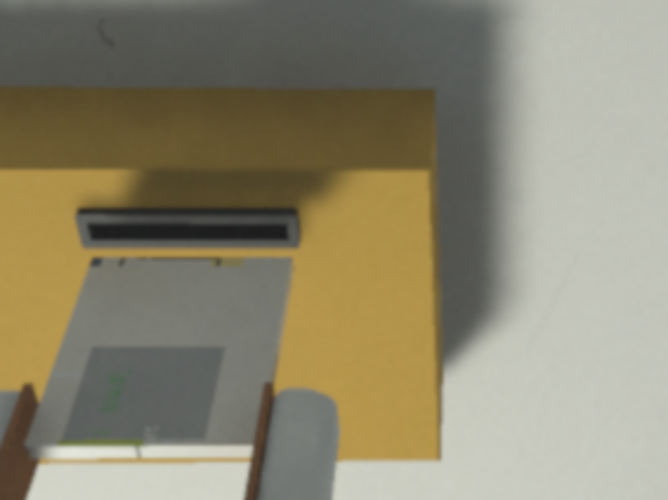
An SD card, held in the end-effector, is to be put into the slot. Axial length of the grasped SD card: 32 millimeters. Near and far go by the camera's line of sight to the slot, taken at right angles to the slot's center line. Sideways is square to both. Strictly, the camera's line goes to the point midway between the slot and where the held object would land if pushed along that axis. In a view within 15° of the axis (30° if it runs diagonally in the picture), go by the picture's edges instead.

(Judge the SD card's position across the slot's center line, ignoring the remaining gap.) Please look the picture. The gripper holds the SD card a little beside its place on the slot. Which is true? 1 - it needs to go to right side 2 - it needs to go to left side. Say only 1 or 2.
2
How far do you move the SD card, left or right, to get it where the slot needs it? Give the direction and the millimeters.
1.6 mm left
